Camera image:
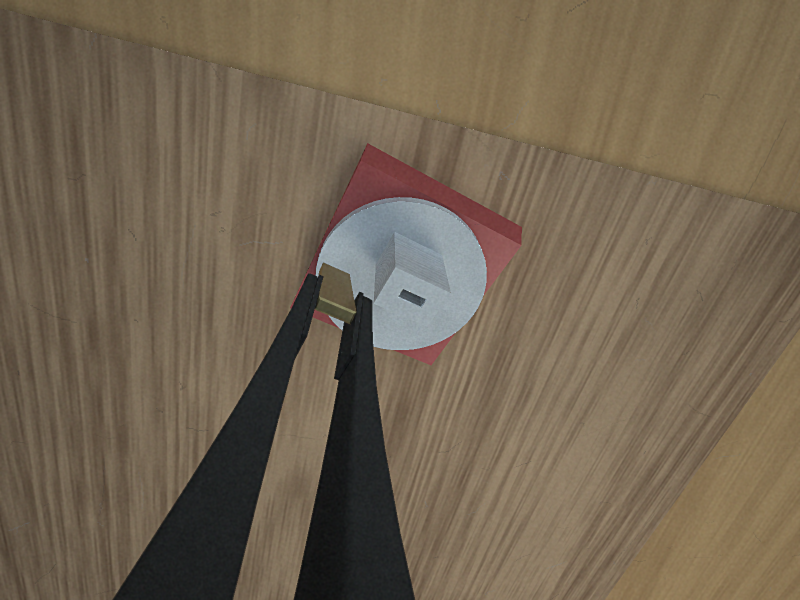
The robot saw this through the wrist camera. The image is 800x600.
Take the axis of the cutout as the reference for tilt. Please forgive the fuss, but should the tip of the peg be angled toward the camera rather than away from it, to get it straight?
Yes
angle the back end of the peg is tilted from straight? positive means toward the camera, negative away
+17.3°
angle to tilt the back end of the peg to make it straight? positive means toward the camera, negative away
-17.3°
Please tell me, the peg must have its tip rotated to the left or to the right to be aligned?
To the right.
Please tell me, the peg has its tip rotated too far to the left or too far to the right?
Too far to the left.
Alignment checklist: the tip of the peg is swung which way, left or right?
left
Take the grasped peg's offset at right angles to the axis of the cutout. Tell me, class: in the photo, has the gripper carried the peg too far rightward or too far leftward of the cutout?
It has carried it too far leftward.
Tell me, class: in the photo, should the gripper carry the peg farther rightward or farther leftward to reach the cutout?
It should carry it farther rightward.
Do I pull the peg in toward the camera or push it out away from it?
Push it out away from the camera, 13.8 mm.
